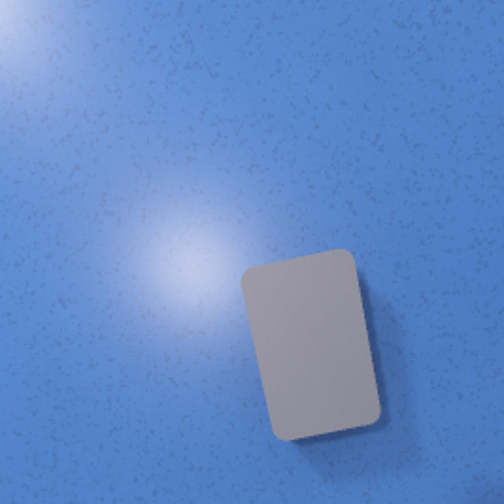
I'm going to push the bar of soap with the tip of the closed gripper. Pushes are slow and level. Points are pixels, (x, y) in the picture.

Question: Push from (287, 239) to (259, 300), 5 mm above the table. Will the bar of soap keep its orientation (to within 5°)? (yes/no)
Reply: no
